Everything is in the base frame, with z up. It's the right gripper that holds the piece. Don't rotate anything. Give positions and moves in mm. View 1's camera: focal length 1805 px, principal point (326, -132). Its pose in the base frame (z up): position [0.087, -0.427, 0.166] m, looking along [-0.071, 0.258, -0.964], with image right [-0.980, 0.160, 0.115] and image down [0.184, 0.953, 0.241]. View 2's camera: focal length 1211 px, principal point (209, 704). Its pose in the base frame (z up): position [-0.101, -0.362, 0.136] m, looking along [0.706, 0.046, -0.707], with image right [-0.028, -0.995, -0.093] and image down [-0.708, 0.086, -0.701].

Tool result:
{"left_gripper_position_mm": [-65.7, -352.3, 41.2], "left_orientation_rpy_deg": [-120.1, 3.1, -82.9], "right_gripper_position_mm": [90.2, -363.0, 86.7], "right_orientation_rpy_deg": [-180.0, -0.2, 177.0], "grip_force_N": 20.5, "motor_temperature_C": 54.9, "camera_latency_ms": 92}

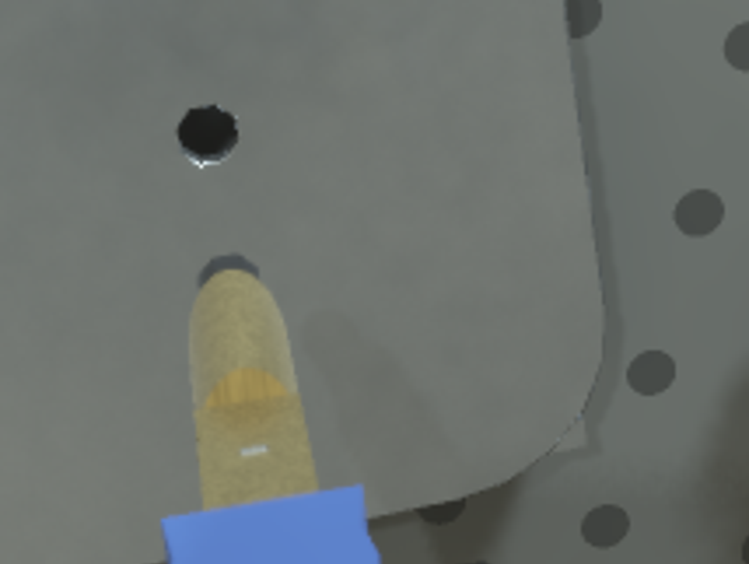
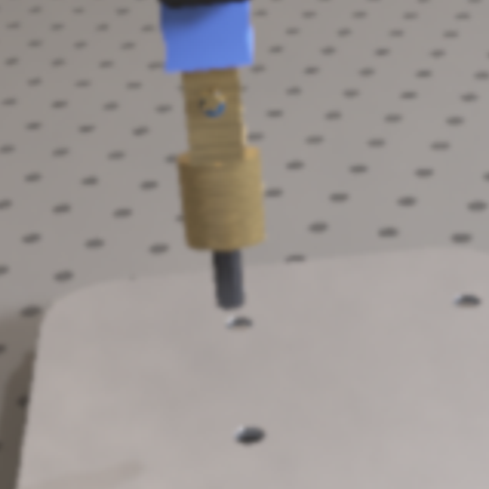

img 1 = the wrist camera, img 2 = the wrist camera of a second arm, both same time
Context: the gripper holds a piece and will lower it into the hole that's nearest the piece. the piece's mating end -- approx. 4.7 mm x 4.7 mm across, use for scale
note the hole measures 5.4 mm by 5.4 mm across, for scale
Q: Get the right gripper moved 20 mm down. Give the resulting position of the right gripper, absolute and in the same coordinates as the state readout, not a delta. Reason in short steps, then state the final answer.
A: Now at [90.2, -363.0, 86.7]
Move by [0.0, 0.0, -20.0]
x: 90.2 + 0.0 = 90.2
y: -363.0 + 0.0 = -363.0
z: 86.7 - 20.0 = 66.7
=> [90.2, -363.0, 66.7]
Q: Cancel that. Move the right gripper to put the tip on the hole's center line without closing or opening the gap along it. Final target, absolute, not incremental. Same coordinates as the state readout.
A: [90.2, -364.4, 86.7]
